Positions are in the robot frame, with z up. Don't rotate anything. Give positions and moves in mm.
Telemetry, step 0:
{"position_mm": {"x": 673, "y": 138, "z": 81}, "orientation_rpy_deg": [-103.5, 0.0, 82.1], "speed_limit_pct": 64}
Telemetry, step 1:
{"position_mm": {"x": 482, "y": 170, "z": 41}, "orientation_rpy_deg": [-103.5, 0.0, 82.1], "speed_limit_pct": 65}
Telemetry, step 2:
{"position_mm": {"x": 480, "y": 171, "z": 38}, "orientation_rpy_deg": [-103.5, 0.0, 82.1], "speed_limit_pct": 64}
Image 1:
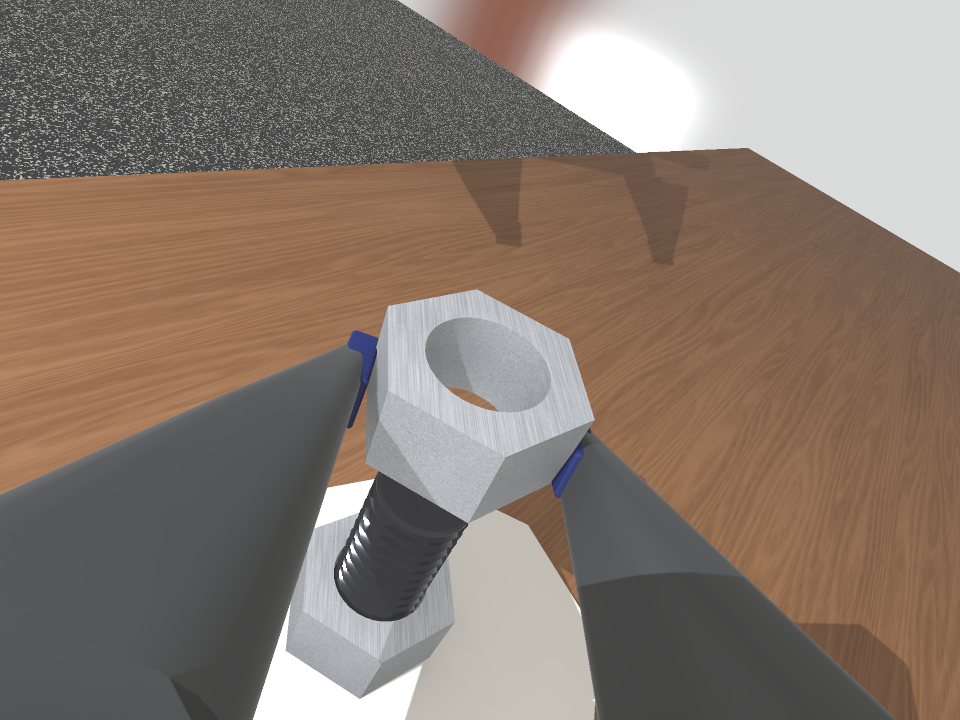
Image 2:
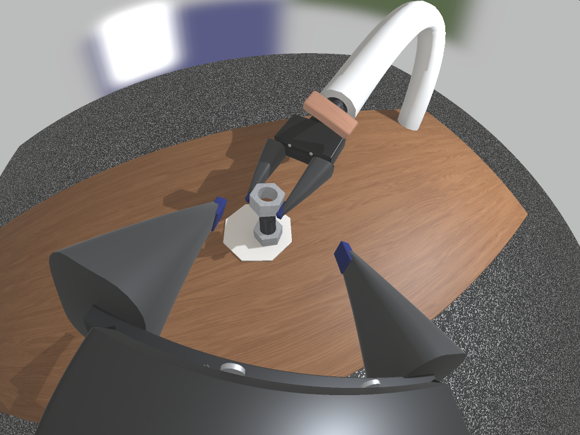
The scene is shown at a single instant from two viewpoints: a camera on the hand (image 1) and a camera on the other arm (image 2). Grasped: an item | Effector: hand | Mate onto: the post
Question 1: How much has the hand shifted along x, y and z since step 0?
{"x": -193, "y": 33, "z": -43}
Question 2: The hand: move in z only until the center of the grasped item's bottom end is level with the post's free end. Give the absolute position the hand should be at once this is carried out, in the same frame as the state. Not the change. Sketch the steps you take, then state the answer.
Now at {"x": 480, "y": 171, "z": 38}
Move by {"x": 0, "y": 0, "z": -19}
x: 480 + 0 = 480
y: 171 + 0 = 171
z: 38 - 19 = 19
=> {"x": 480, "y": 171, "z": 19}
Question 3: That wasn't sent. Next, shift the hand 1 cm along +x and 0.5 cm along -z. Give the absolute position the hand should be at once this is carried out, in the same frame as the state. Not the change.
{"x": 490, "y": 171, "z": 33}
